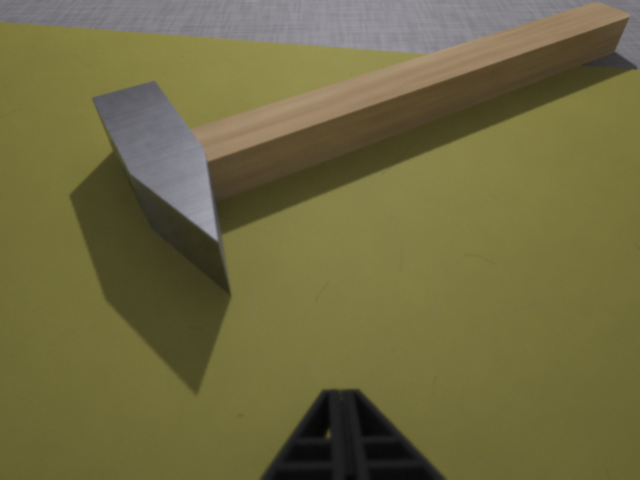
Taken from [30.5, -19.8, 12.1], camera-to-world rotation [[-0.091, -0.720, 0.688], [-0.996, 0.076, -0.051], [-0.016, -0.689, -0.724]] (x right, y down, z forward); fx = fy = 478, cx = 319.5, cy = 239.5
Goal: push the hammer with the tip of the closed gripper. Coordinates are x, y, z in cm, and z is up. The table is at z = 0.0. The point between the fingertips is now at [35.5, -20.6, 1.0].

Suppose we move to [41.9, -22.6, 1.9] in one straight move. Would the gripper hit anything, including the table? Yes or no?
No

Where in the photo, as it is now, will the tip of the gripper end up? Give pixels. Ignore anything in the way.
[380, 195]

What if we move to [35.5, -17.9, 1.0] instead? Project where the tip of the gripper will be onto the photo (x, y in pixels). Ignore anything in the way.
[225, 418]

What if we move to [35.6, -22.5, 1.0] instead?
[418, 396]

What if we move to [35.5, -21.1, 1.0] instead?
[363, 405]

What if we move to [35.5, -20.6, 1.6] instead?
[341, 395]

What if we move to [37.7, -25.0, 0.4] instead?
[482, 327]
